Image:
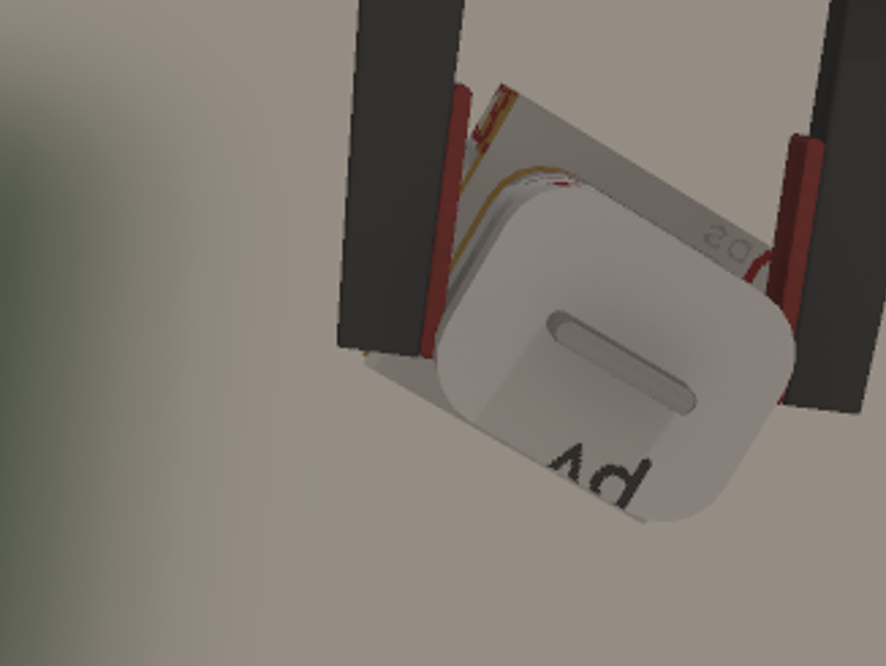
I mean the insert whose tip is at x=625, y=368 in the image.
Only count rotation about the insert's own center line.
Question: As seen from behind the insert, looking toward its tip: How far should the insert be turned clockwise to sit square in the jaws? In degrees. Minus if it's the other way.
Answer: 23

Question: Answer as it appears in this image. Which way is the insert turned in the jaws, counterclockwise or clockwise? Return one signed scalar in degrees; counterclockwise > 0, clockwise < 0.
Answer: -23

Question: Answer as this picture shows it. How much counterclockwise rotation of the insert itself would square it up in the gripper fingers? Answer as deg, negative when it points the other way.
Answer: 23

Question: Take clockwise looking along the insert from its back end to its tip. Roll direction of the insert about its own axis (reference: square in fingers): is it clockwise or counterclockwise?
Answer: Counterclockwise
